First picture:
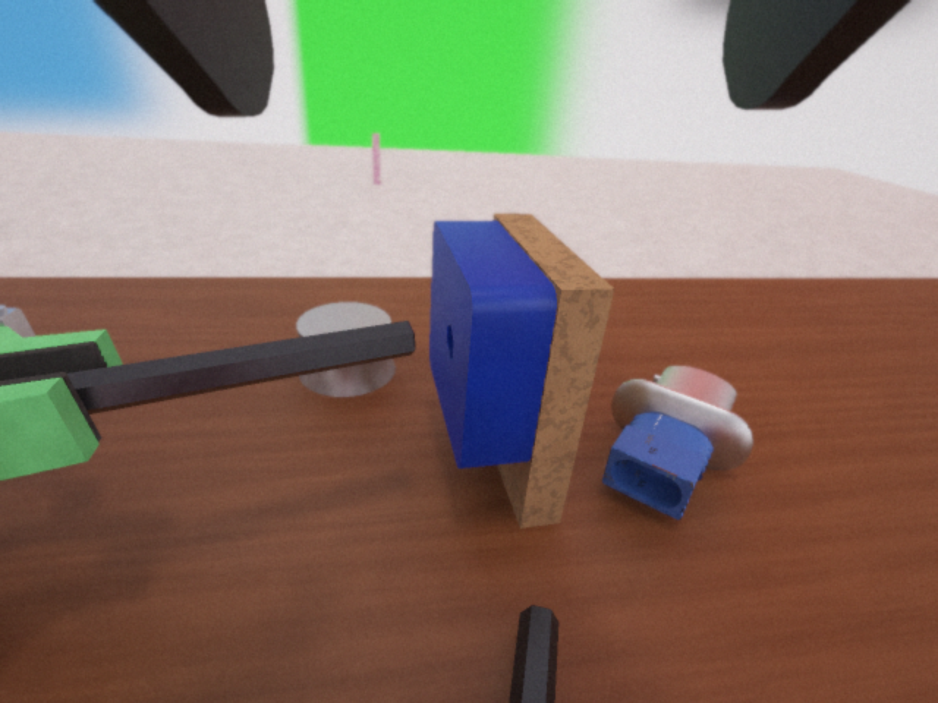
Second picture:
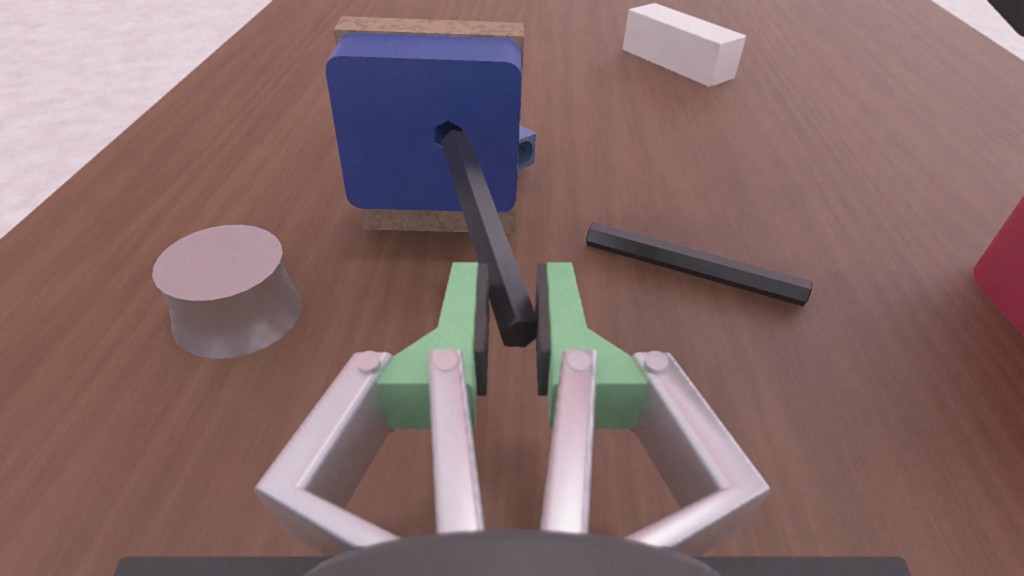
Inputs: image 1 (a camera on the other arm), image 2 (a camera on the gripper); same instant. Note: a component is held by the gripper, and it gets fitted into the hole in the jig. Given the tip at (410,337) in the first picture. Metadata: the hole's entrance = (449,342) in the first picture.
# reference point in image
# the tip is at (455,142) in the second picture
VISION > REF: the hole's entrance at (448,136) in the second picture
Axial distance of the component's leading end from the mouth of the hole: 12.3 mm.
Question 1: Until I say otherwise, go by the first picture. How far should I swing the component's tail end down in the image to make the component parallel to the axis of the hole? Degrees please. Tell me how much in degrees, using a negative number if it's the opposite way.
-7
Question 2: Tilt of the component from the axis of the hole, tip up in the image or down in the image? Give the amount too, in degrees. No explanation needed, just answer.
up, 7°
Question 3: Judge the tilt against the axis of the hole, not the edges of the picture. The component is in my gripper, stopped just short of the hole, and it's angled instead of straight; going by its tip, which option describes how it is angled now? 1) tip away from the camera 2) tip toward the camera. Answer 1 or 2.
1
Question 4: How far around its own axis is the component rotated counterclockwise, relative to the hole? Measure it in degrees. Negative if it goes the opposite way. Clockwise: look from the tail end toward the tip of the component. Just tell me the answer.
14
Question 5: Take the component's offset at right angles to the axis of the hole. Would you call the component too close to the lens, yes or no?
Yes
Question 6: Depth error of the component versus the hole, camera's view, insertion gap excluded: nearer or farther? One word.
nearer
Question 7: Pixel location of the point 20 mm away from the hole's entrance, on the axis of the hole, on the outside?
(382,345)
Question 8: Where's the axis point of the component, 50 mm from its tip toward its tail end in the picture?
(218,370)
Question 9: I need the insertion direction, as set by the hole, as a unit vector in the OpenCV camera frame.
[0.98, -0.05, 0.21]
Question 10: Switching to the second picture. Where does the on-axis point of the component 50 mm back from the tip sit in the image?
(486,231)
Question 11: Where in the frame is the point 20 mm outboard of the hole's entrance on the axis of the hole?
(444,165)
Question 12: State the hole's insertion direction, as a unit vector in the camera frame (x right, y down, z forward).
[0.00, -0.66, 0.75]
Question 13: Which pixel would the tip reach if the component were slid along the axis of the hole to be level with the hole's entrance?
(458,125)
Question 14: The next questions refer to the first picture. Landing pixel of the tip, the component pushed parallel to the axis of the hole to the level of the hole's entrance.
(452,335)
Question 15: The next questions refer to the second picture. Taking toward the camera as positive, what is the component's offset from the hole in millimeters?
4.5 mm
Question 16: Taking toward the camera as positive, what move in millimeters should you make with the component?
-4.5 mm
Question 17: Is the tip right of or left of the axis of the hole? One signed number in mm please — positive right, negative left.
2.8
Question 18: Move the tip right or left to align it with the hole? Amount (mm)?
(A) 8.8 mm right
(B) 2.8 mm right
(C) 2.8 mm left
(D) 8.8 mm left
C
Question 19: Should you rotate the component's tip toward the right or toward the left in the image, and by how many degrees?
Toward the right, 13°
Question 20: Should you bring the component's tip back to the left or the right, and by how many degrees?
The right, 13°
